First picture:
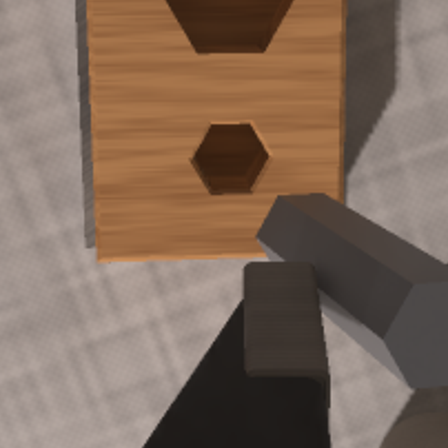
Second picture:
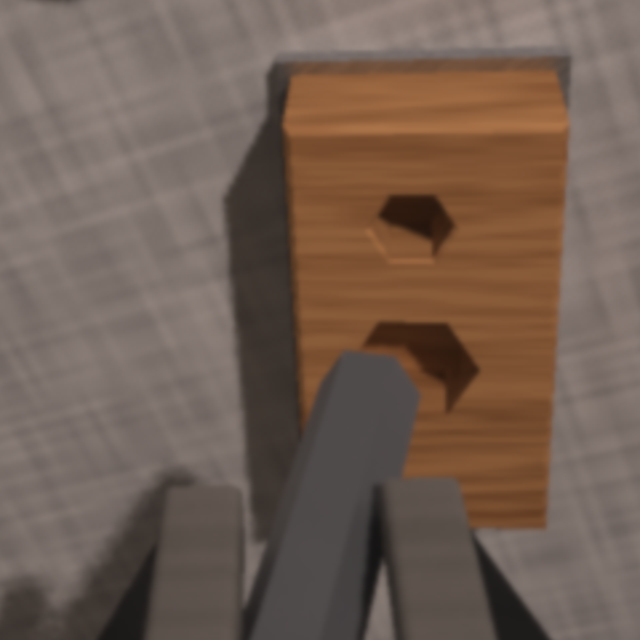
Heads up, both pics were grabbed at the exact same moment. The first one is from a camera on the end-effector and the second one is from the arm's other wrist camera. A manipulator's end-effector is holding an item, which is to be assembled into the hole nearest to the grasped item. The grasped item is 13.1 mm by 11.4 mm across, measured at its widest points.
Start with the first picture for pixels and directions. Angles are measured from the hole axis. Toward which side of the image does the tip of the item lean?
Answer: Left
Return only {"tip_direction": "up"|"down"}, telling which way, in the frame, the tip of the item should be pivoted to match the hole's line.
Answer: {"tip_direction": "up"}
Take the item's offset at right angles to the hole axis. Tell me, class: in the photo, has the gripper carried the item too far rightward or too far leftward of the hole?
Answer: It has carried it too far rightward.
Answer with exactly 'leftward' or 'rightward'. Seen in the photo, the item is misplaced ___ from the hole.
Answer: rightward
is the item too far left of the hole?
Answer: no
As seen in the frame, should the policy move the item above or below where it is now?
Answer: Above
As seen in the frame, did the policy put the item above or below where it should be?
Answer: Below
